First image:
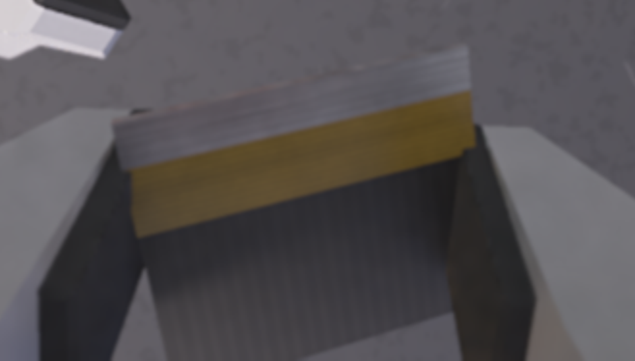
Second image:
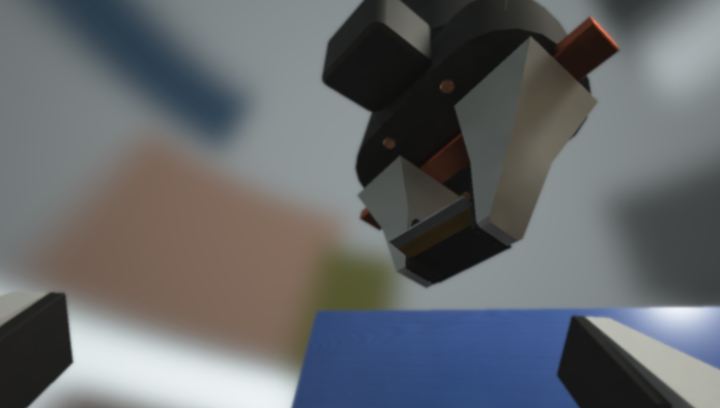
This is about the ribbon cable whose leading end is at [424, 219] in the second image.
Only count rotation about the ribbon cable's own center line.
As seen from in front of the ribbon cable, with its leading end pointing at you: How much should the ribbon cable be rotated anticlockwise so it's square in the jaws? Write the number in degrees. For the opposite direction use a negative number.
-10
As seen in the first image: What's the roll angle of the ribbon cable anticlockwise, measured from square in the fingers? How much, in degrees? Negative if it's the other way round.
10
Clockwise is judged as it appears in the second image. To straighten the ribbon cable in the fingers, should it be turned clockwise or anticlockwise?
Clockwise
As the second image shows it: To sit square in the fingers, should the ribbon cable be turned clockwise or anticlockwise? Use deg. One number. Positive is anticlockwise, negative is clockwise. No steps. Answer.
-10
